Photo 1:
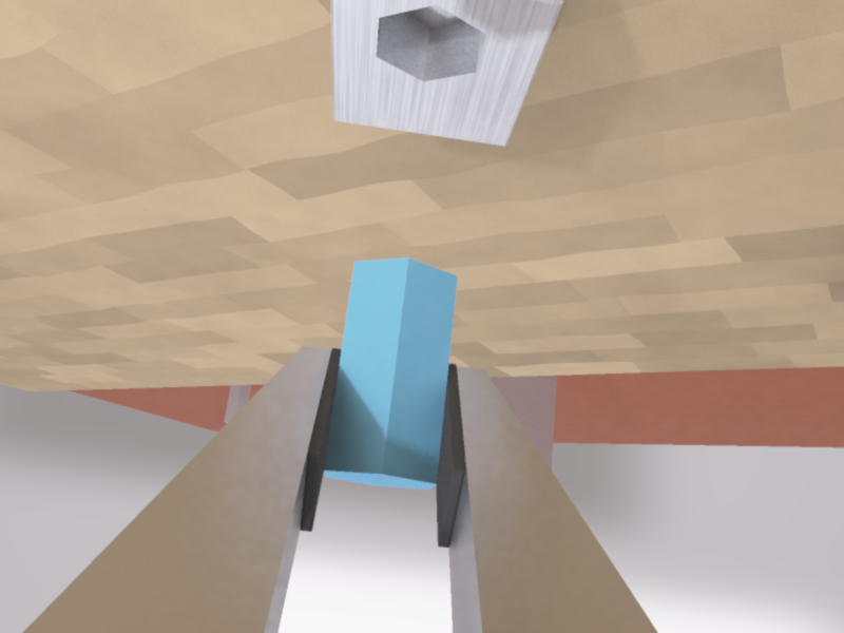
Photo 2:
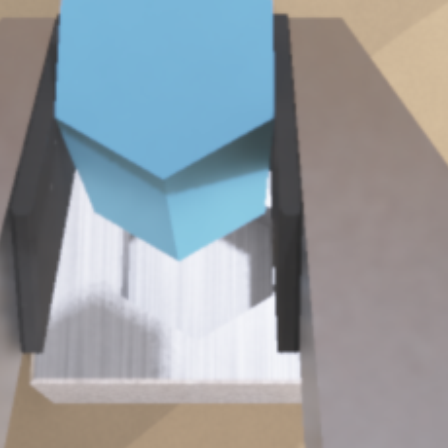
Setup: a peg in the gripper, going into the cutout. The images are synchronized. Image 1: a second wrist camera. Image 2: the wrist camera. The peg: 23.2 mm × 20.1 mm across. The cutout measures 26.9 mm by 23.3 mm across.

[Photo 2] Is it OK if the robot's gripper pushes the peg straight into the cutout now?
Yes. It's lined up and straight, so push it straight in.
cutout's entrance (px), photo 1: x=429, y=46
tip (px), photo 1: x=404, y=279
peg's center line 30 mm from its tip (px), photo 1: x=385, y=427
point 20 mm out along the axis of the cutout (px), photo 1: x=419, y=124
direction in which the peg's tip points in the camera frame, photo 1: [0.11, -0.95, 0.30]
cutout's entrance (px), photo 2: x=197, y=251
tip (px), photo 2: x=180, y=164
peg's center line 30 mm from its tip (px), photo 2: x=170, y=88
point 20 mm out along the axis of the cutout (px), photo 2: x=194, y=224
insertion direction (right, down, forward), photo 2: [0.00, 0.39, 0.92]
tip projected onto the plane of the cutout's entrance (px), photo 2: x=192, y=252
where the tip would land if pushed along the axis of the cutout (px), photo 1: x=432, y=46
